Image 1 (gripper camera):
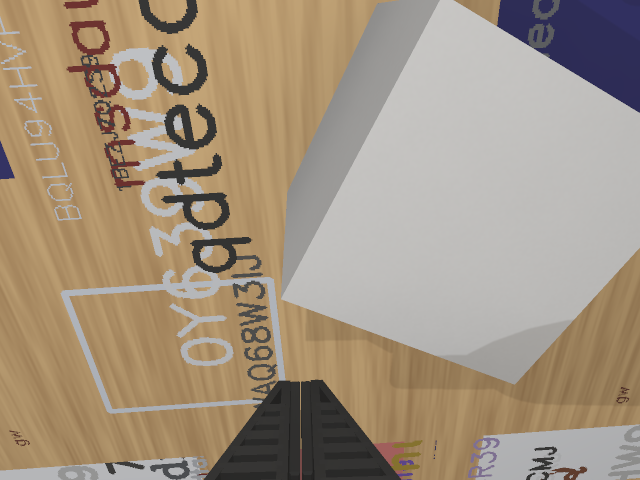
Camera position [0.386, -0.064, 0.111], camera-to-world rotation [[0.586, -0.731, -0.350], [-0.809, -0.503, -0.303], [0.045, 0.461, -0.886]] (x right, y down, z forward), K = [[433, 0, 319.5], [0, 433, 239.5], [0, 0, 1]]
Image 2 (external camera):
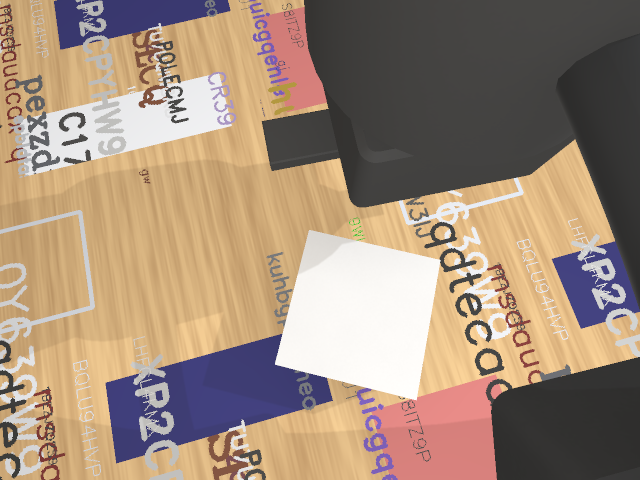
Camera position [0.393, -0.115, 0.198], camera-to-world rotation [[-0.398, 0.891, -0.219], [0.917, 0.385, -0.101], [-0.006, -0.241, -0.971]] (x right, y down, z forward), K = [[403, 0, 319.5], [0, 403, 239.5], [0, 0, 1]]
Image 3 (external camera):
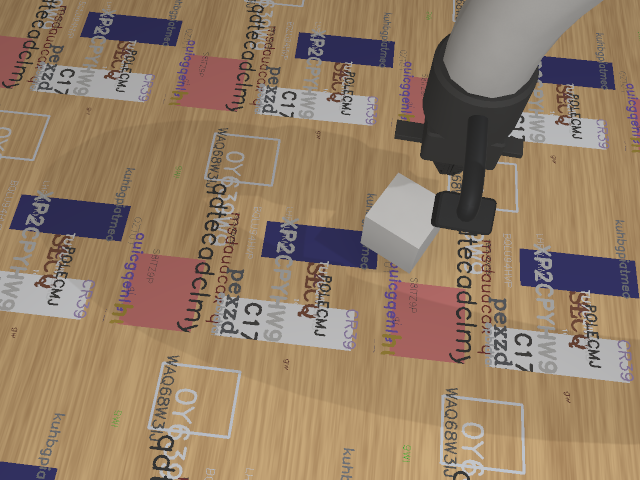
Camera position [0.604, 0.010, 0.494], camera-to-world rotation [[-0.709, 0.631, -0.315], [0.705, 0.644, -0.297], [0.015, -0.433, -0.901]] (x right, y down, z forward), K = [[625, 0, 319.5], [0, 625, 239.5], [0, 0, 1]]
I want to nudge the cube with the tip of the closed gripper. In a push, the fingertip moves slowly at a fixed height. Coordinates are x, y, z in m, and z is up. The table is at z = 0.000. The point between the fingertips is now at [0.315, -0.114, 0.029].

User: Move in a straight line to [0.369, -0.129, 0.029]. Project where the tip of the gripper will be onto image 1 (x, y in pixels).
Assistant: [491, 271]

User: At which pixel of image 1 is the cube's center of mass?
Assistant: [441, 180]

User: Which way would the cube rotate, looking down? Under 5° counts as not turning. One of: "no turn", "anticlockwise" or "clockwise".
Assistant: anticlockwise
